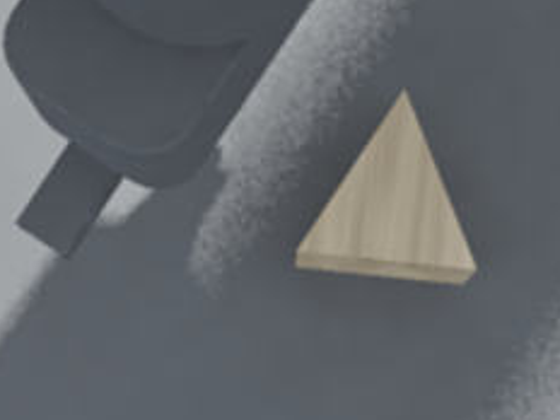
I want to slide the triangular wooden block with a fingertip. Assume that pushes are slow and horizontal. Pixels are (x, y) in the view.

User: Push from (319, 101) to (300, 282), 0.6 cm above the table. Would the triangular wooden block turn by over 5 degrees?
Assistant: Yes.
